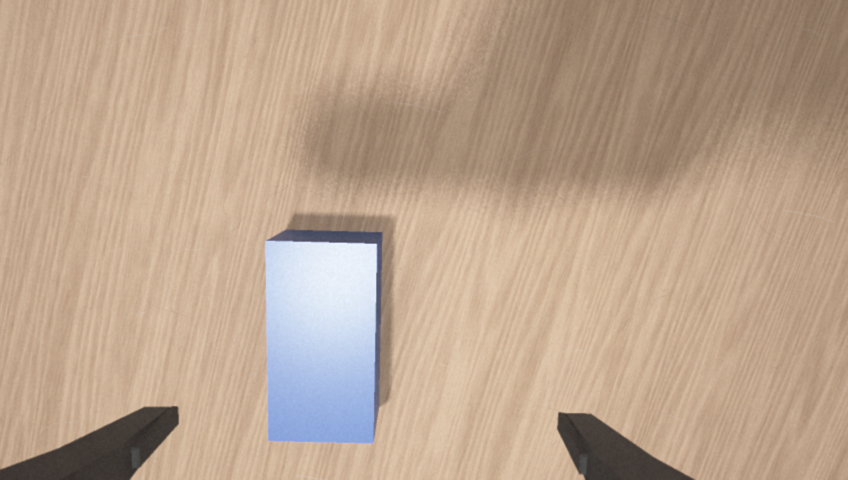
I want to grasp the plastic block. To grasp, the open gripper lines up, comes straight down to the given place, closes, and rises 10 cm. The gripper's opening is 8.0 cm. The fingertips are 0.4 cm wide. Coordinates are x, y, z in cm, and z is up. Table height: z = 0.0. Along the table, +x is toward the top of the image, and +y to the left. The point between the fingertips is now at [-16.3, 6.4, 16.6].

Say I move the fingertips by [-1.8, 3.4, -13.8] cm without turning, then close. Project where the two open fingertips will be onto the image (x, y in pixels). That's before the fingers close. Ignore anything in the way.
[235, 313] and [410, 316]

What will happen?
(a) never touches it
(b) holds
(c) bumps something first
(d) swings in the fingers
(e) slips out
b
